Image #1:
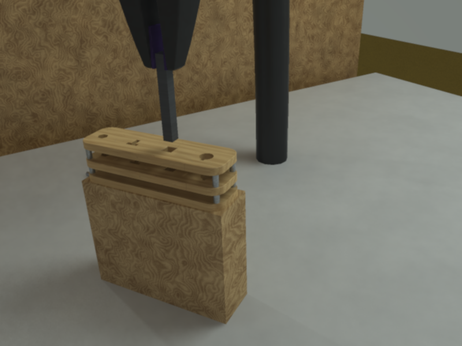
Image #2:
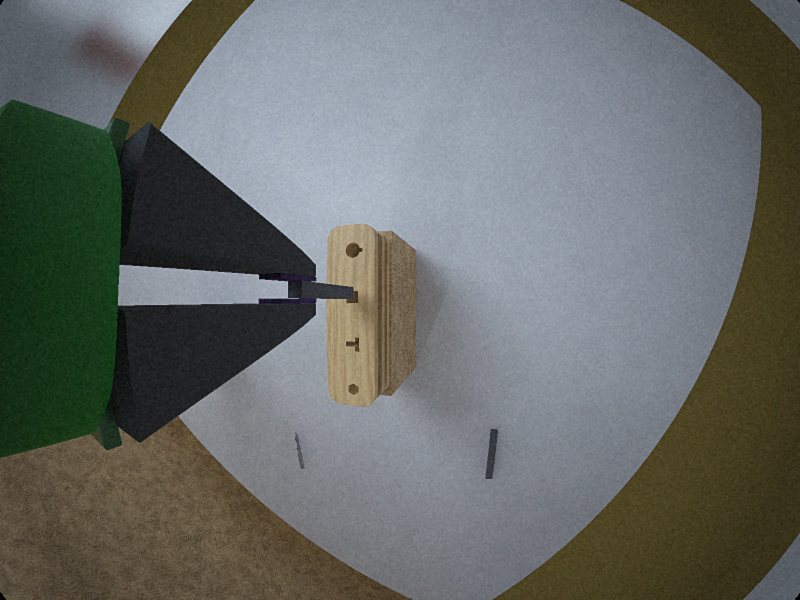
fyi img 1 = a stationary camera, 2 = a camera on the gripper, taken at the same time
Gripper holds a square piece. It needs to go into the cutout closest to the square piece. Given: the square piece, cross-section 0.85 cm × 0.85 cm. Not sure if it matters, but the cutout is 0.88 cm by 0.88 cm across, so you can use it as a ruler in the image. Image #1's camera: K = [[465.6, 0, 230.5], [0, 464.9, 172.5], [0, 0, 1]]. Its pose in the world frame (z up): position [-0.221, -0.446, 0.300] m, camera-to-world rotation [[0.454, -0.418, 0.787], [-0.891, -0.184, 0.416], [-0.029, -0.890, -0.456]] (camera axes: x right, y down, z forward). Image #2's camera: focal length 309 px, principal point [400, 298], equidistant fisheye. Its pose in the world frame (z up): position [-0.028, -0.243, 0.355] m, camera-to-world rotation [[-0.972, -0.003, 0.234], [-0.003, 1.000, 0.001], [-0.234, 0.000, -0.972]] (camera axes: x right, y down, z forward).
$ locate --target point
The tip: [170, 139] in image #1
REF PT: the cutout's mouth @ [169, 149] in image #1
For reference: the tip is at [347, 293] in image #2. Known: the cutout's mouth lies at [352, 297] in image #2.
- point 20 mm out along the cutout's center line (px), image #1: [166, 125]
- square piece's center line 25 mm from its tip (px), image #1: [168, 109]
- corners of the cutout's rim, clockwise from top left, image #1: [161, 150], [167, 146], [176, 147], [170, 152]
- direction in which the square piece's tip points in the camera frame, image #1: [0.02, 0.88, 0.47]
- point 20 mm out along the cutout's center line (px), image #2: [340, 297]
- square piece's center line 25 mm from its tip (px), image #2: [332, 292]
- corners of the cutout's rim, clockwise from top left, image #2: [346, 291], [357, 291], [357, 303], [346, 303]
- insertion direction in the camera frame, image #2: [0.23, 0.00, 0.97]
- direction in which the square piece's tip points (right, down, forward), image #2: [0.22, 0.01, 0.97]
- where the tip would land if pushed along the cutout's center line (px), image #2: [352, 293]
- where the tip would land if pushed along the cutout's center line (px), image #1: [171, 149]

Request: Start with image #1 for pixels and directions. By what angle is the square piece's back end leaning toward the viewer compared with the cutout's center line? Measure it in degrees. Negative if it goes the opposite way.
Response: 1

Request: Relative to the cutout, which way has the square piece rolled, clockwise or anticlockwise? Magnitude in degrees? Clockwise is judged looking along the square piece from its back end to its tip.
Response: 0 degrees

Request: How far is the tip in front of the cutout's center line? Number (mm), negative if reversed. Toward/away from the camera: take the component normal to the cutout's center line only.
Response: 1.9

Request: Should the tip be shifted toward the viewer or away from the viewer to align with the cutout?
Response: away
